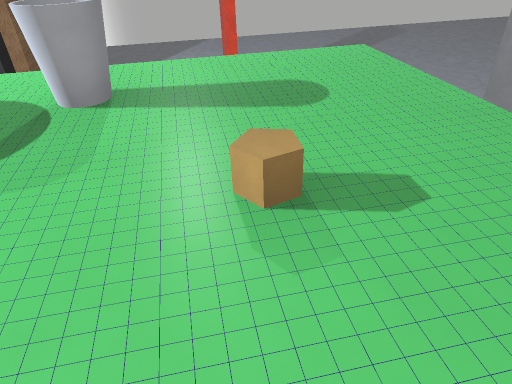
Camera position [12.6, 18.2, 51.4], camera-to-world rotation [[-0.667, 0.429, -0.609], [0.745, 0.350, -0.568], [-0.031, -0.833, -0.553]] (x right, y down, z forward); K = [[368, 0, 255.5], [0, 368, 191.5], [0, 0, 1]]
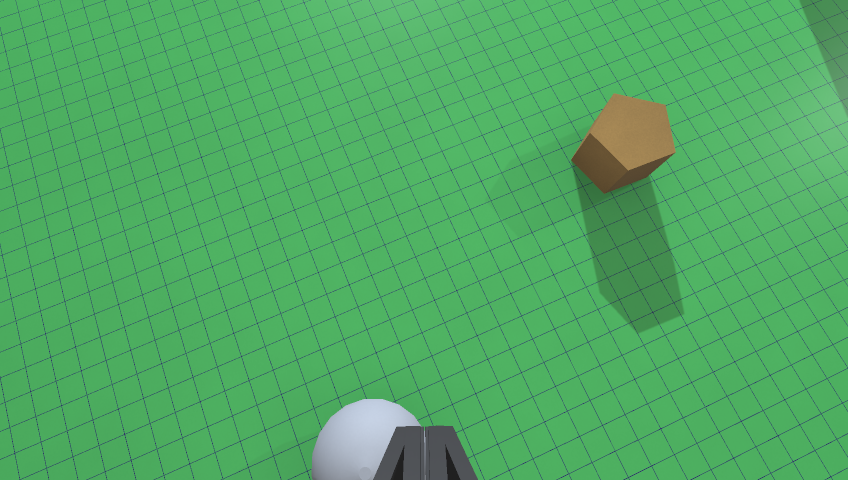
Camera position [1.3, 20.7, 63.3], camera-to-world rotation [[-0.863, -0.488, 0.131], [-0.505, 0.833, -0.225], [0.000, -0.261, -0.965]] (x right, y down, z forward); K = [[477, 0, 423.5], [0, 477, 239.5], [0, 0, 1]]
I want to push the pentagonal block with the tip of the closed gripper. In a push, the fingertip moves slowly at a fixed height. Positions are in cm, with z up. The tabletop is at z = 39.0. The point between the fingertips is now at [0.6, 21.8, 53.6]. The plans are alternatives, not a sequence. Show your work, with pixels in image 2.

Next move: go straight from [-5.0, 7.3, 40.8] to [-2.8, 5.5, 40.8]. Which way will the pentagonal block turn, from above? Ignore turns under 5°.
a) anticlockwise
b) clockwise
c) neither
Center of mass: [621, 144]
Path: [668, 195] to [641, 147]
Looking along the push, its line passes 0.7 cm right of the center of mass.
Pushing on the right turns it counterclockwise.
Answer: a

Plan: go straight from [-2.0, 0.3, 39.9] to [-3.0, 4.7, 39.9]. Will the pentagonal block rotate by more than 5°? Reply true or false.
Center of mass: [621, 144]
Path: [657, 74] to [642, 144]
Looking along the push, its line passes 1.3 cm left of the center of mass.
Pushing on the left turns it clockwise.
Answer: true

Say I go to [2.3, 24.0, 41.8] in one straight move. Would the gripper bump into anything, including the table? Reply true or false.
Path of the gripper's tip: [424, 442] to [364, 426]
Height above the table: 14.6 cm to 2.8 cm
After 10.2 cm, a finger hits the ball at [372, 435].
Answer: true

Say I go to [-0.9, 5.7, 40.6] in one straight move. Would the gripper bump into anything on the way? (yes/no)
Path of the gripper's tip: [424, 442] to [604, 133]
Height above the table: 14.6 cm to 1.6 cm
After 18.4 cm, a finger hits the pentagonal block at [606, 148].
Answer: yes
